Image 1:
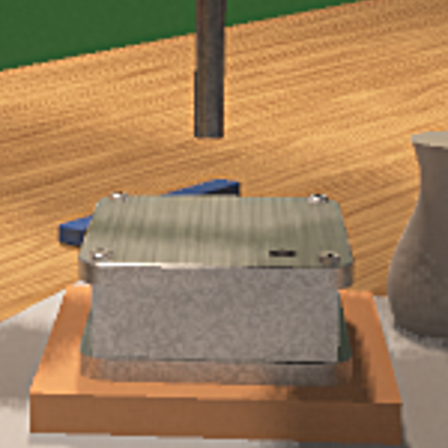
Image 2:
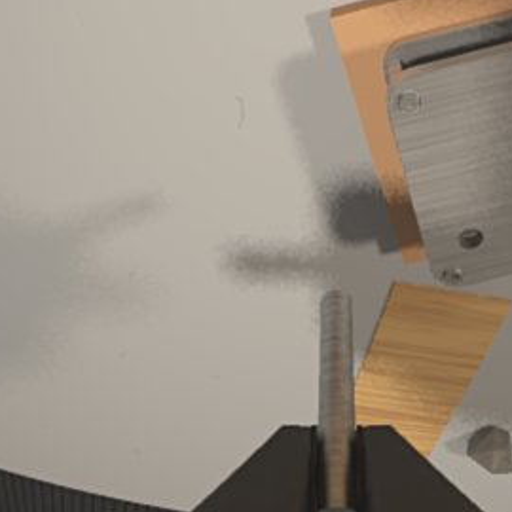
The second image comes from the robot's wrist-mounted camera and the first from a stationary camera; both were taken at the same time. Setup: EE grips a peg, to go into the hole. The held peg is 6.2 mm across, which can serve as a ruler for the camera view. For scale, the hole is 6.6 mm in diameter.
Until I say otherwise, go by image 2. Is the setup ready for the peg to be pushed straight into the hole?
Not yet. Shift the peg 3.1 cm right and 1.2 cm farther from the camera. Then guide it straight in.
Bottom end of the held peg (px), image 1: [208, 136]
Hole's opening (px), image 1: [283, 253]
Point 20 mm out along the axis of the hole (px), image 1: [284, 167]
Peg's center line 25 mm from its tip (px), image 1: [210, 17]
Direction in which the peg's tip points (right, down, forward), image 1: [0.00, 0.99, 0.16]
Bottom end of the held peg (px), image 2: [336, 301]
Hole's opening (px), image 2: [470, 238]
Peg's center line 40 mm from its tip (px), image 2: [336, 466]
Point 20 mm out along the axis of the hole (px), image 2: [482, 290]
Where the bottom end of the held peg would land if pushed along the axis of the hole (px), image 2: [340, 212]
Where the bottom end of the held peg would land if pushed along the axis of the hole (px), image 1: [208, 286]
